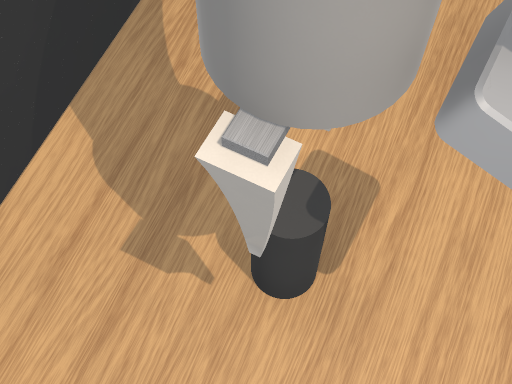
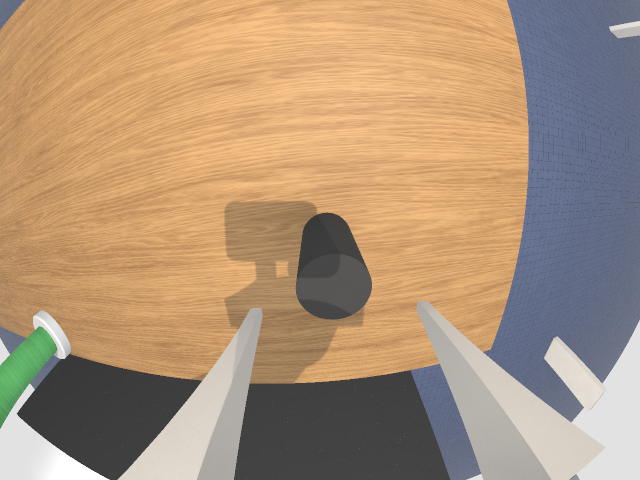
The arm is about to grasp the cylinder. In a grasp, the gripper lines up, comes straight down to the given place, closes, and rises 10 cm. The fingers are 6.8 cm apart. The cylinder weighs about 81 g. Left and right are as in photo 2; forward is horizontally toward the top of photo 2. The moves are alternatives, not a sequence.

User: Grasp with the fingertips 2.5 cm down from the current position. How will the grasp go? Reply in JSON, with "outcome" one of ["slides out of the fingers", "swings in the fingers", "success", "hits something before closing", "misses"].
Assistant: {"outcome": "success"}

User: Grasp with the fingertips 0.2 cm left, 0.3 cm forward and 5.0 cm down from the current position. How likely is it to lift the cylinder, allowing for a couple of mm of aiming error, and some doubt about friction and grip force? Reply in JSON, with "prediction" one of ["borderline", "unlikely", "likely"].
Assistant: {"prediction": "likely"}

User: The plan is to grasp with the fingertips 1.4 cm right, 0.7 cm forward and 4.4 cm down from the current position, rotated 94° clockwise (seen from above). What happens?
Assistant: A finger catches its edge, and pushes it aside.

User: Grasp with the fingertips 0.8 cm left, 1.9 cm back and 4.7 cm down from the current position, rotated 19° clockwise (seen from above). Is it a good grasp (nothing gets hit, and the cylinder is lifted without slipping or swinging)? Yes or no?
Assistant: No

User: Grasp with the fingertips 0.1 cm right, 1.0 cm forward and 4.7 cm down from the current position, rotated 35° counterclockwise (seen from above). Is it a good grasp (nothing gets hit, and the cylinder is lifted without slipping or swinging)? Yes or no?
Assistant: Yes

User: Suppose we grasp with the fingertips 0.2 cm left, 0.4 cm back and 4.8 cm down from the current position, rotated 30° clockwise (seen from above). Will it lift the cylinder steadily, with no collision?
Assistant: Yes.

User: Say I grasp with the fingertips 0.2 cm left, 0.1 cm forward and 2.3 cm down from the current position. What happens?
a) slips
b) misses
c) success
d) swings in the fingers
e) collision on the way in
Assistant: c

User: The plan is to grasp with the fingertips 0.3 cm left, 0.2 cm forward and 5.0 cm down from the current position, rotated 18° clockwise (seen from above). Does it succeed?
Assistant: Yes
